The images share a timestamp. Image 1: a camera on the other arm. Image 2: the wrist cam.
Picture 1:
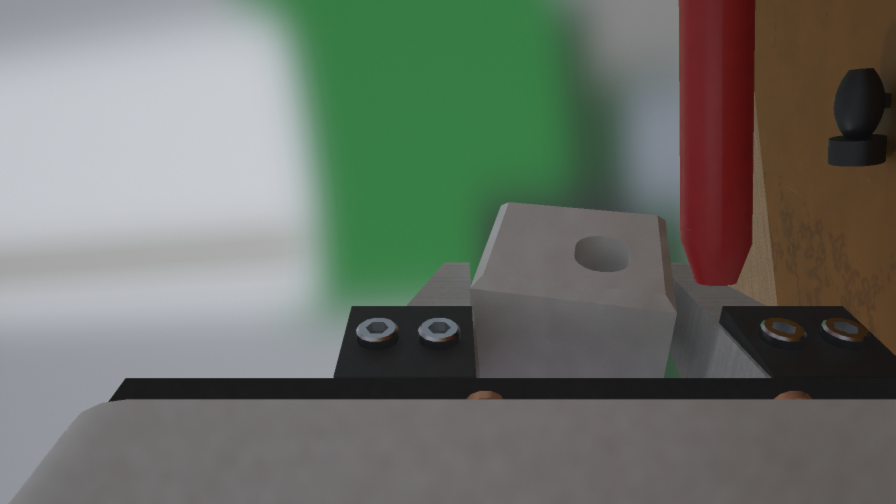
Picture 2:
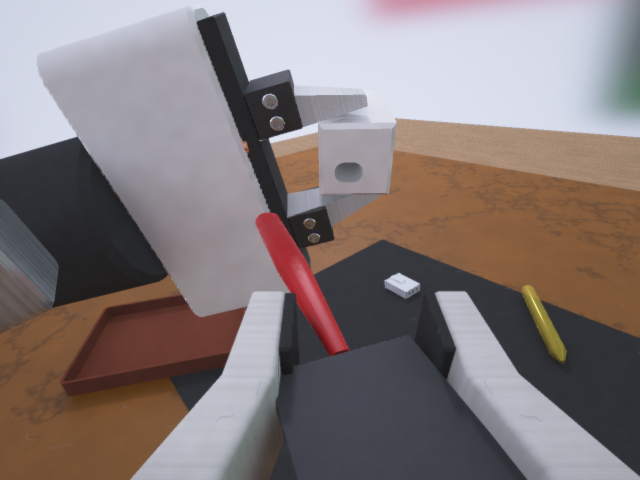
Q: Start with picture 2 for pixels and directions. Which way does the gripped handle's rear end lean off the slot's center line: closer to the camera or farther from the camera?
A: closer

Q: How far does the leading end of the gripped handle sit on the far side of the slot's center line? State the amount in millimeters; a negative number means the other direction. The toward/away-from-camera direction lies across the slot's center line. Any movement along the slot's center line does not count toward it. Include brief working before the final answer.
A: Picture 2: leading end at (265, 217), slot at (348, 172)
Picture 1: leading end at (714, 280), slot at (602, 253)
Let g be the gap along the axis, d the offset away from picture 2's camera, and s the offset to the right in picture 2
s ≈ -30.9 mm
In picture 2 it looks 11.2 mm out along the axis: 0.42 g + 0.88 d + 0.23 s = 11.2
In picture 1 it looks -1.3 mm out along the axis: 0.87 g - 0.03 d + 0.49 s = -1.3
Solving: g = 16.4 mm, d = 13.0 mm
=> 13.0

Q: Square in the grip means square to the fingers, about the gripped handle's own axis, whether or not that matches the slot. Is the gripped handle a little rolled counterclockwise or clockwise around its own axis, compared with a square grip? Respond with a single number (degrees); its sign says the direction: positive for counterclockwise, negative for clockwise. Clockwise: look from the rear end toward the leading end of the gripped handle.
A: 1

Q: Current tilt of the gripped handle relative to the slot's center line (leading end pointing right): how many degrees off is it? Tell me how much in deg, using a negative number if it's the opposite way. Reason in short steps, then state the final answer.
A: Leading end at (265, 217)
50 mm back along its center line: (304, 288)
If it were straight, that would be at (241, 316)
The difference has a component of 61.6 px right
At about 3.85 px/mm, that's 61.6 / 3.85 = 16.0 mm
Its rear end leans asin(16.0 / 50) = 19° that way, so its leading end points left
=> -19
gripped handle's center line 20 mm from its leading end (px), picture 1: (715, 73)
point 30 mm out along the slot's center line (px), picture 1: (626, 61)
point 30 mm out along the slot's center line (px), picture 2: (354, 211)
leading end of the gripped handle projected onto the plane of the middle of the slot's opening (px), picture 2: (270, 196)
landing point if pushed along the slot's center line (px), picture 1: (686, 402)
